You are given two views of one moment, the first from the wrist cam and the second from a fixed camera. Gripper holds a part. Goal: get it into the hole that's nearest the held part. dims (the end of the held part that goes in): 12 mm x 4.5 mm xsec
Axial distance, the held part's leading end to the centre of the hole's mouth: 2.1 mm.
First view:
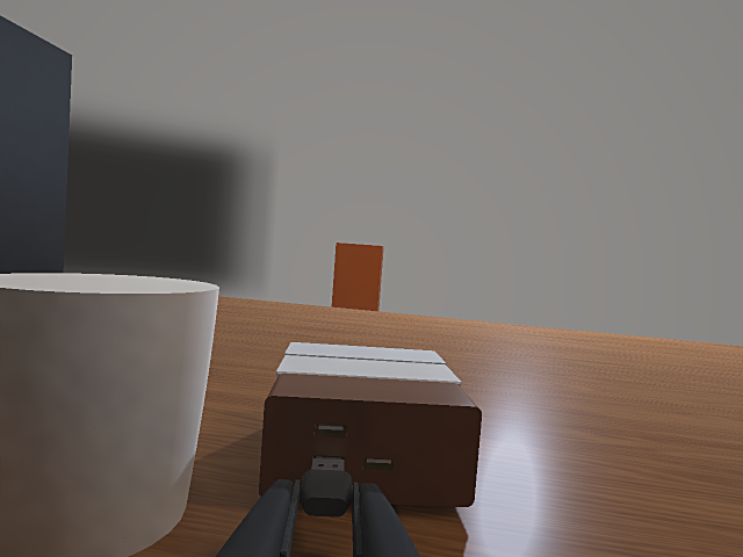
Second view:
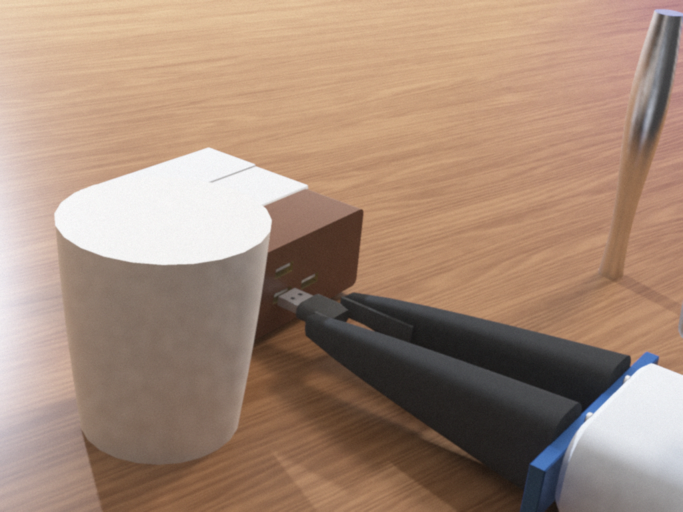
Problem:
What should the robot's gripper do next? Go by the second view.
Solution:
It's lined up and straight, so push it straight in.
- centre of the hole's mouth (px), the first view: (328, 462)
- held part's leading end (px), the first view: (328, 464)
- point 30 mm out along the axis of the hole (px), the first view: (325, 504)
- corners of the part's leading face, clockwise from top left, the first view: (312, 457), (344, 459), (343, 470), (312, 469)
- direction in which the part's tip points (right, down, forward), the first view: [-0.06, -0.06, 1.00]
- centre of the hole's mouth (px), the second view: (282, 294)
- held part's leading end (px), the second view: (286, 296)
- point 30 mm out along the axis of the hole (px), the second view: (336, 318)
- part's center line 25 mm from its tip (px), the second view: (331, 316)
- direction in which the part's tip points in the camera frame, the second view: [-0.80, -0.32, 0.51]
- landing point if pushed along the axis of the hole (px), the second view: (282, 294)
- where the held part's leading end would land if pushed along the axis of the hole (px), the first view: (328, 461)
